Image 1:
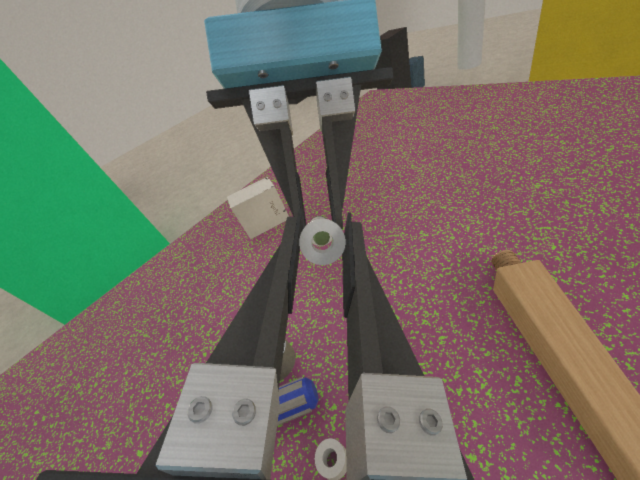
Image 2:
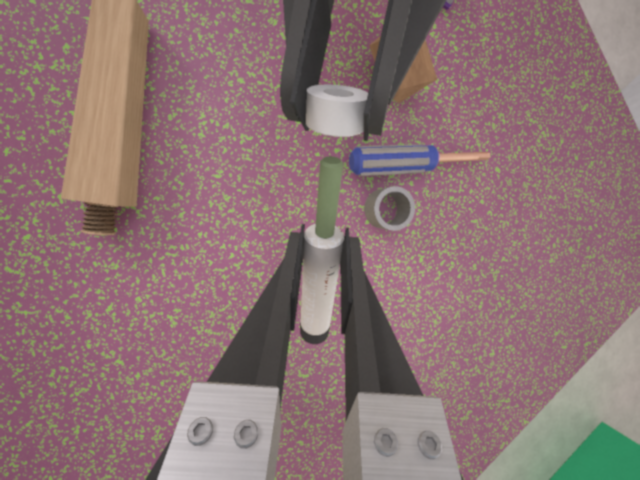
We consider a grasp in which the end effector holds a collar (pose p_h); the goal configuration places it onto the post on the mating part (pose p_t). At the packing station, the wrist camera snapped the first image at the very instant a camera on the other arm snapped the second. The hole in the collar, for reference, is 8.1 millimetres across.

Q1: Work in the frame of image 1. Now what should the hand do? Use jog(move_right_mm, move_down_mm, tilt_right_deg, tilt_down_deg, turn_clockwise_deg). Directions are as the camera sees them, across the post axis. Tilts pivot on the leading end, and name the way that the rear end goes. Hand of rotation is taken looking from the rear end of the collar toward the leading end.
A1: jog(0.0, 0.0, 0, 0, 0)
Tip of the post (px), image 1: [321, 237]
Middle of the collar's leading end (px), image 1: [322, 239]
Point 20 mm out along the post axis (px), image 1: [322, 242]
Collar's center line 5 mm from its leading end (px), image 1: [322, 241]
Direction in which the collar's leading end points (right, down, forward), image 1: [-0.03, -0.09, 1.00]
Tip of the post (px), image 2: [331, 160]
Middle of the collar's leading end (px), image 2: [335, 125]
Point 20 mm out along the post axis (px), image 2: [339, 88]
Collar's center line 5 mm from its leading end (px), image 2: [337, 107]
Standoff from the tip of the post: 10 mm
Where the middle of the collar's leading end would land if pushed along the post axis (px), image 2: [331, 160]
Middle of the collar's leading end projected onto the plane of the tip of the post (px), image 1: [321, 237]
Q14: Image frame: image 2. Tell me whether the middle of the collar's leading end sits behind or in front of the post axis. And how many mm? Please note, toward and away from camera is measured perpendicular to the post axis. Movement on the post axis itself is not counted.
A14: 0 mm
